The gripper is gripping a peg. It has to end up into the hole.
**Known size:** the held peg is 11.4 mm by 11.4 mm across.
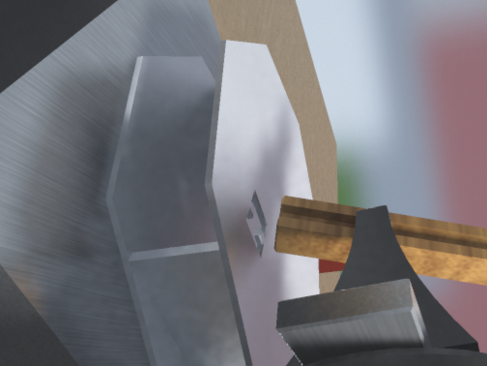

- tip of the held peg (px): (278, 223)
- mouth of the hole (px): (257, 223)
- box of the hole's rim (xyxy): [247, 192, 266, 254]
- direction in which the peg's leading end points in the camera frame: [-0.99, -0.16, -0.04]
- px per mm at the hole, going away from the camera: 1.1
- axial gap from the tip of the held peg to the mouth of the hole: 5 mm
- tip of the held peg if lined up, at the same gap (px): (273, 221)
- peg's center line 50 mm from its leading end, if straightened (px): (458, 199)
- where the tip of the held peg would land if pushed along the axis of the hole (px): (262, 225)
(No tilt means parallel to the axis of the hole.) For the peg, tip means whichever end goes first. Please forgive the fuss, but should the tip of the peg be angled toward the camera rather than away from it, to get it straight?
No
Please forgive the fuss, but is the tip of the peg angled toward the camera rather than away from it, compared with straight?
Yes
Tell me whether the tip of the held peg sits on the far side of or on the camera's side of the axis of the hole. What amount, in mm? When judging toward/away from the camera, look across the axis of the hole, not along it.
far side, 4 mm
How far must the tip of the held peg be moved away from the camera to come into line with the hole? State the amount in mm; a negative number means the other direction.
-4
